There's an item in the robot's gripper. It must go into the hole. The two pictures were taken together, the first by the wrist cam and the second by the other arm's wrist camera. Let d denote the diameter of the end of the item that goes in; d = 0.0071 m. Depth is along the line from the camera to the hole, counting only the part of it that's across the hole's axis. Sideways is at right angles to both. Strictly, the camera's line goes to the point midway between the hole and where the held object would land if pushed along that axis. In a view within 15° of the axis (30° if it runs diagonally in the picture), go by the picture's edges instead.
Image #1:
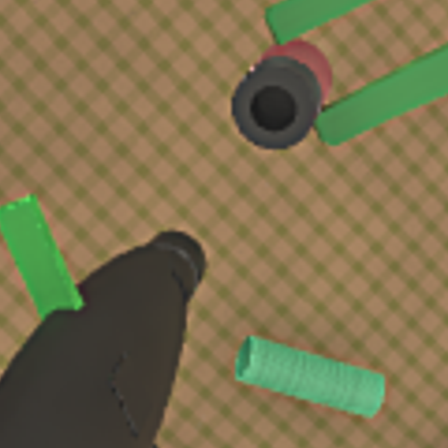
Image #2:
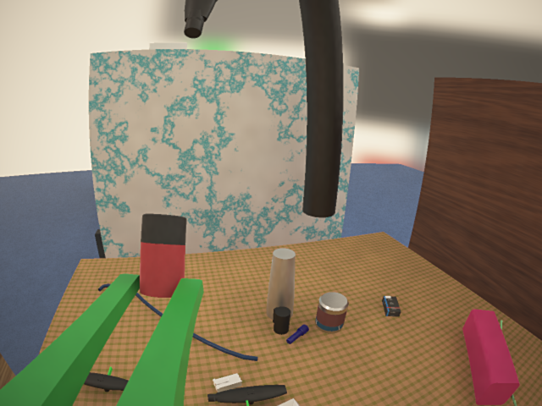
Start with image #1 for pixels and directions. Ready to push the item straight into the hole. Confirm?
Yes. It's lined up and straight, so guide it straight in.
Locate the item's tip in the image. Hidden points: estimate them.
(175, 259)
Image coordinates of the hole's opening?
(273, 108)
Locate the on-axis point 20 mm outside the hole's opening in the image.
(252, 141)
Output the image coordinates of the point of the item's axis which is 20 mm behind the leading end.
(130, 333)
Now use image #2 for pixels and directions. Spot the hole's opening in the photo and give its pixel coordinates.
(164, 216)
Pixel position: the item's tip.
(192, 33)
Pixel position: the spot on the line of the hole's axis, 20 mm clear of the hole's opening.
(170, 153)
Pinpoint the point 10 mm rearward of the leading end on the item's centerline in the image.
(196, 15)
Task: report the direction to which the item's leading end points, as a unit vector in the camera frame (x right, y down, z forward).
[-0.03, 0.99, -0.16]
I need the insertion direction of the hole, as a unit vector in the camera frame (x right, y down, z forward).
[-0.03, 0.99, -0.16]
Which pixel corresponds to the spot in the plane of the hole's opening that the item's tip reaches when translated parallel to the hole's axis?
(165, 216)
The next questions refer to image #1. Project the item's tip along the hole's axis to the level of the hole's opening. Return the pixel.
(272, 108)
